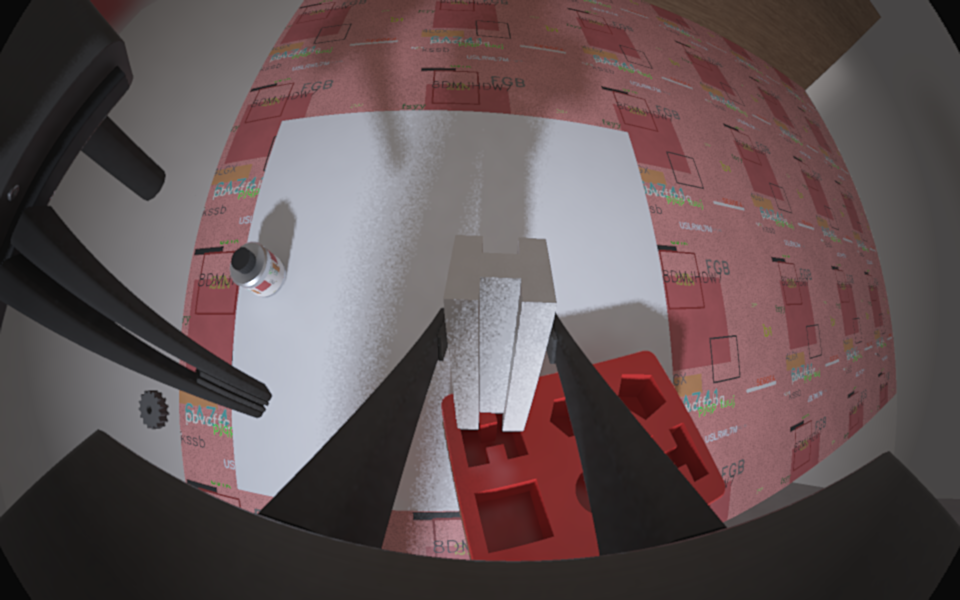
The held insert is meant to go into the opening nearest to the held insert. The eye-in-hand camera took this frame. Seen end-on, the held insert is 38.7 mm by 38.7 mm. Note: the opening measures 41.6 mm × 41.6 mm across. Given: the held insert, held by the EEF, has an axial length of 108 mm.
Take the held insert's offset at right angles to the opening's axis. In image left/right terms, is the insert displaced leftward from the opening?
Yes
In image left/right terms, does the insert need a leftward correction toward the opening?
No
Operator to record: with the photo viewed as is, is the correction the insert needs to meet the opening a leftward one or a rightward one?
Rightward
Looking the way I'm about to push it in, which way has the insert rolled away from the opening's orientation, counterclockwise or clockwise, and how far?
Clockwise, 15°.
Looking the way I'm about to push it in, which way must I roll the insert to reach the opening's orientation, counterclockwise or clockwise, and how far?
Counterclockwise, 15°.
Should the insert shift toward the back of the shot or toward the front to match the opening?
Toward the front
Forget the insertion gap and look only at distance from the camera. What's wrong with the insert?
Too far from the camera.
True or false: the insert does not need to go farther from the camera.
True
